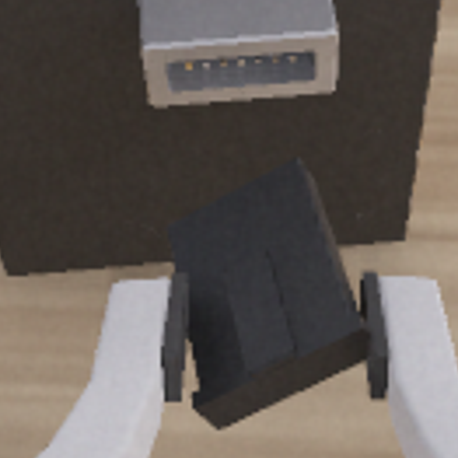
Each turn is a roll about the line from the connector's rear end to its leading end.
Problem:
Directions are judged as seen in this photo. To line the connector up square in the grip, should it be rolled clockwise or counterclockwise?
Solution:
Clockwise

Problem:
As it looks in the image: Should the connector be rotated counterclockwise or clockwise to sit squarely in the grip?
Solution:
Clockwise

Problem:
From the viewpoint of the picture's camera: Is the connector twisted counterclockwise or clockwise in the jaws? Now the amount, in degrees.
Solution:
27 degrees counterclockwise

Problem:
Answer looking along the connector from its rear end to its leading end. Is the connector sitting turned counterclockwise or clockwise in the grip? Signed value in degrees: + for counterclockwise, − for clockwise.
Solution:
27
